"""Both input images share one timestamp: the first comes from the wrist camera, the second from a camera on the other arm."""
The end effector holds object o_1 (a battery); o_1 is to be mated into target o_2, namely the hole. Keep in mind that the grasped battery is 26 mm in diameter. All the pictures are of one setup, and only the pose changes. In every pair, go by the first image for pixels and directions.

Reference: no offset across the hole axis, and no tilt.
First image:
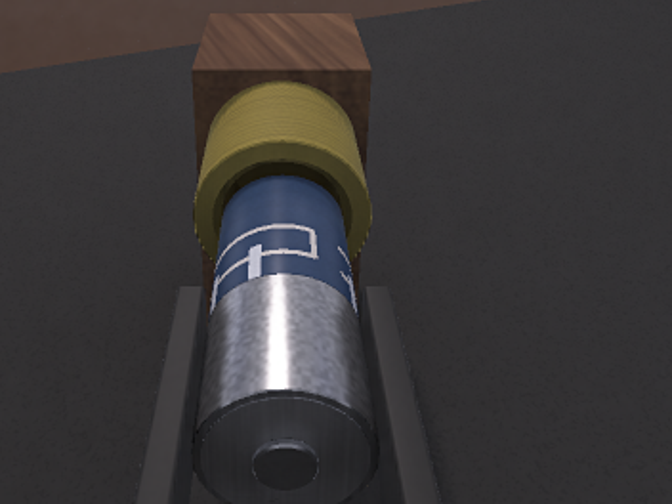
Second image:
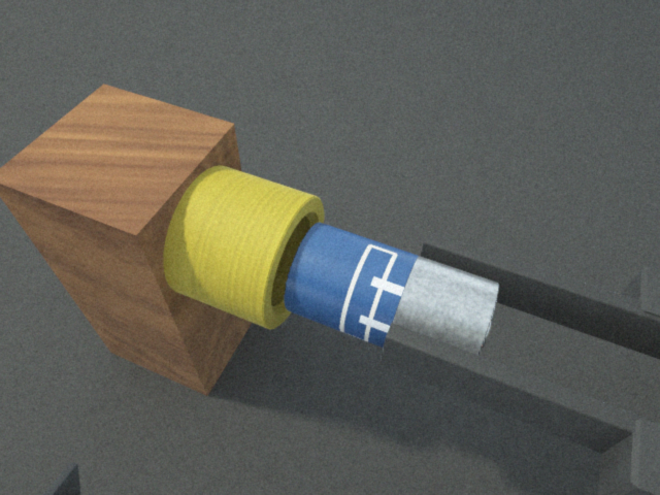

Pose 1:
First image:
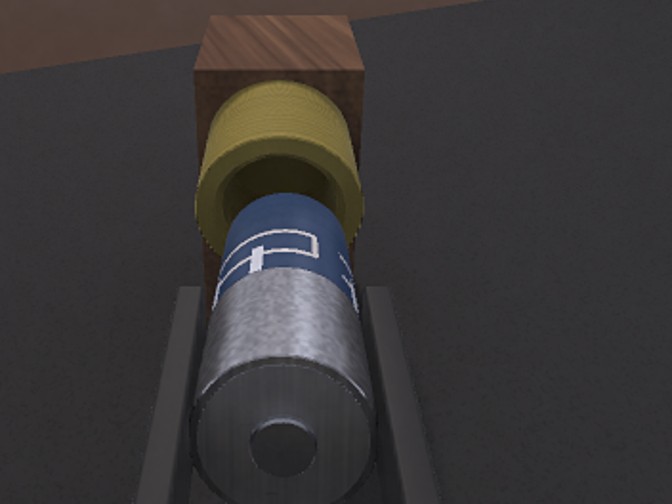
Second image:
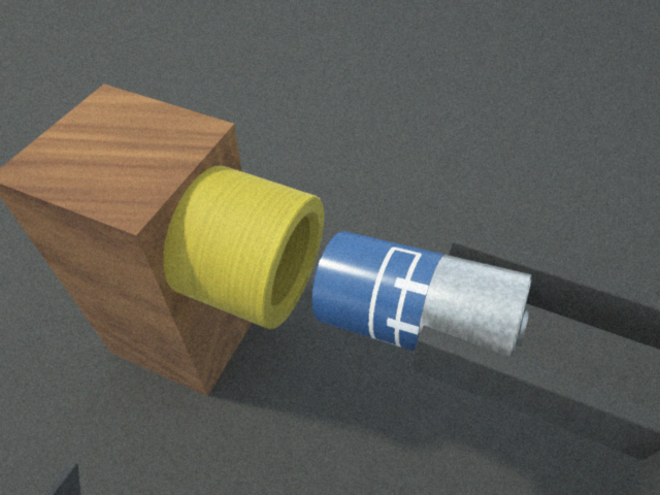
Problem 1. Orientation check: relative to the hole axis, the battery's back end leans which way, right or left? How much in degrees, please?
1° left
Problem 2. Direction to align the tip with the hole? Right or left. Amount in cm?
0.14 cm left
